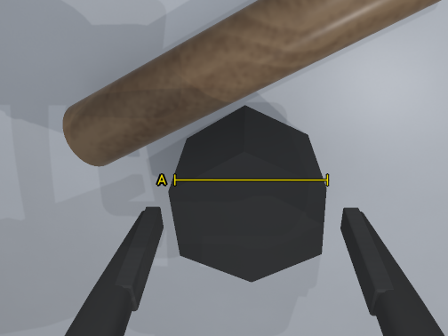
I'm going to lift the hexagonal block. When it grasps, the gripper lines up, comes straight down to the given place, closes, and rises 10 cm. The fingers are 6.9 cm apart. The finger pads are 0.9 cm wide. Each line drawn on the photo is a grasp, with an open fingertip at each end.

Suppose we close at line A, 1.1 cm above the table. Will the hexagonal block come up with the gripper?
Yes.
